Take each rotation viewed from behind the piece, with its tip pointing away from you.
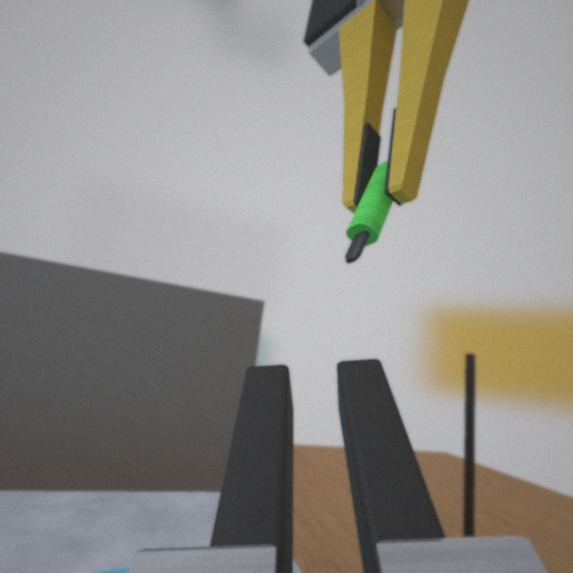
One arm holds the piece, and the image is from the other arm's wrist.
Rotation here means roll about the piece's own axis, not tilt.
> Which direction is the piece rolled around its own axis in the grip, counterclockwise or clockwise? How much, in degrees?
clockwise, 12°

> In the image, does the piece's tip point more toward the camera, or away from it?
toward
